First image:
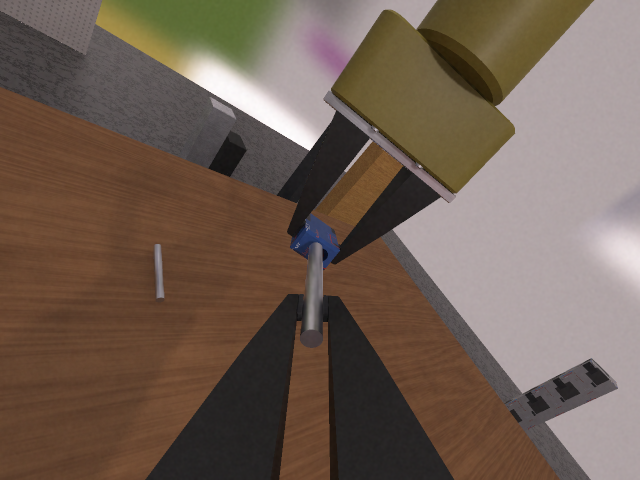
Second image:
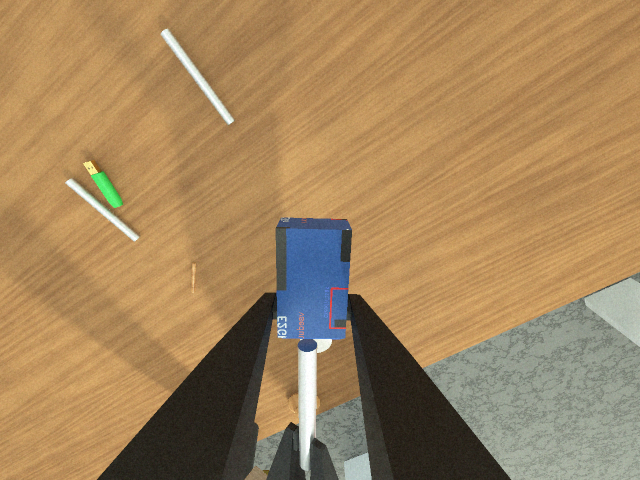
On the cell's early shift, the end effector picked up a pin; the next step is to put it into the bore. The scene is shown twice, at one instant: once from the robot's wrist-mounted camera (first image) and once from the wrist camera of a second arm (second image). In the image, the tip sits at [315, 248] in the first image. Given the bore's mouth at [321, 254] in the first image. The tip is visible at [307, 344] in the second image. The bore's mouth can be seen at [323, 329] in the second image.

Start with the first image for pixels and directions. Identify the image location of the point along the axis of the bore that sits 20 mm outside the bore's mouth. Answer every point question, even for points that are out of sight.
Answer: [322, 267]

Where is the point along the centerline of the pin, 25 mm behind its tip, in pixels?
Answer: [314, 267]

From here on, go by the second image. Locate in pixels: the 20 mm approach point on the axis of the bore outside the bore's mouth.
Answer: [321, 365]

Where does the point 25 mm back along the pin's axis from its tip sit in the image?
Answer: [307, 386]

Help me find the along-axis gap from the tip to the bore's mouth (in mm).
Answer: 6.0

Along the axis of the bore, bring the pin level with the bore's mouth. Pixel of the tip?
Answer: [307, 333]

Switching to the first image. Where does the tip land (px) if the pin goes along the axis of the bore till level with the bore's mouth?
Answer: [315, 245]

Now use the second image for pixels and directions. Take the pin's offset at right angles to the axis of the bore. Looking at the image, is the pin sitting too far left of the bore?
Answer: Yes

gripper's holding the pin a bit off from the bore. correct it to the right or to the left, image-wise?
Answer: to the right

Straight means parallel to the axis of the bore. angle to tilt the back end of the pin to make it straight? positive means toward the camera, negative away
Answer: +4°

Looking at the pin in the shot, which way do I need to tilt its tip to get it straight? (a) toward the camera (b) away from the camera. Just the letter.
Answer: b

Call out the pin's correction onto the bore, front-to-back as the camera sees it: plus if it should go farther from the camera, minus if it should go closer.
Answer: +3.4 mm

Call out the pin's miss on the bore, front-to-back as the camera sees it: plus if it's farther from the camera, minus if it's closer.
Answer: -3.4 mm

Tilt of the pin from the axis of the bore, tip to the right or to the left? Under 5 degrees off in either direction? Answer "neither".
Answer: neither

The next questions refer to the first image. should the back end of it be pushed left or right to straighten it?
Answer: right

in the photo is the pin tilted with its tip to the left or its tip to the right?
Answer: right
